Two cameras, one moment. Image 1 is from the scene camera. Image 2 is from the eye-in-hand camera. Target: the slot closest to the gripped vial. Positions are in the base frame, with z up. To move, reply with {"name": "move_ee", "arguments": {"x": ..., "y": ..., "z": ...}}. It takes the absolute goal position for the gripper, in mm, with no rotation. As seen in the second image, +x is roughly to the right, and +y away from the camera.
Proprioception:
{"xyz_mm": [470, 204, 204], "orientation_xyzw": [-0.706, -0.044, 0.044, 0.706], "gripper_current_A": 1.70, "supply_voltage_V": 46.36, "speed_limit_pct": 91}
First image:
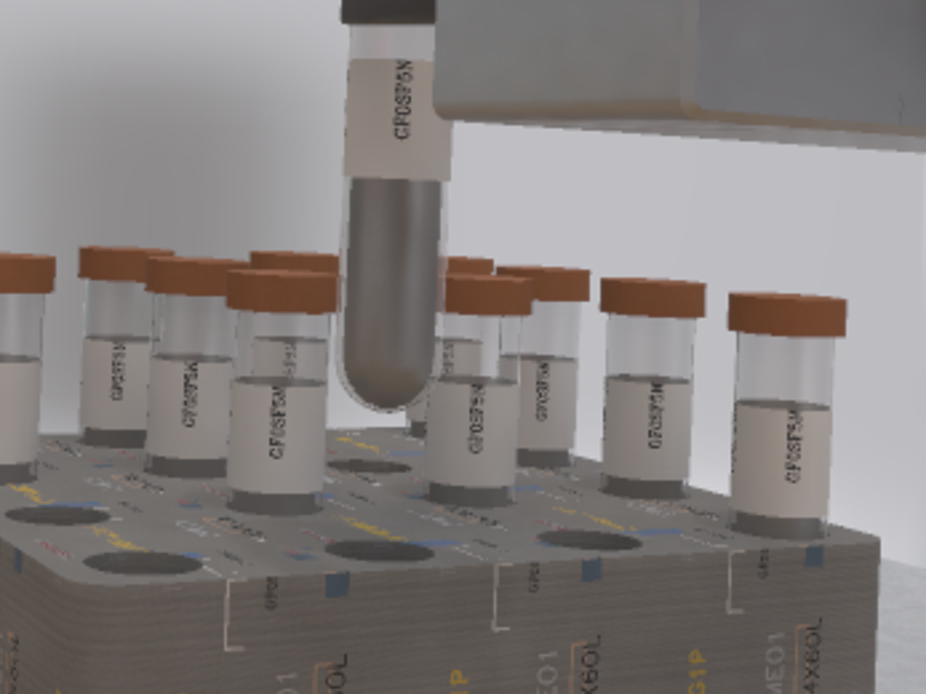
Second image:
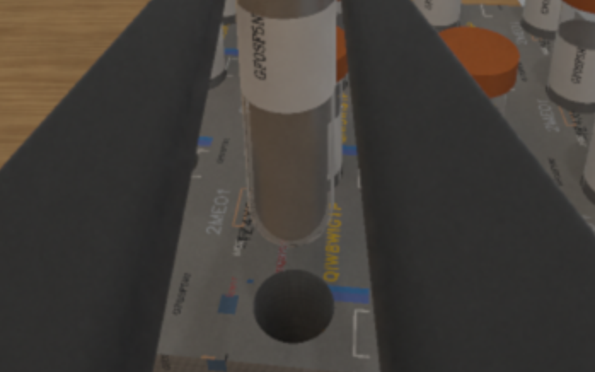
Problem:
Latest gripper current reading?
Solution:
1.70 A

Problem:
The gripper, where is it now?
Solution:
[470, 204, 204]
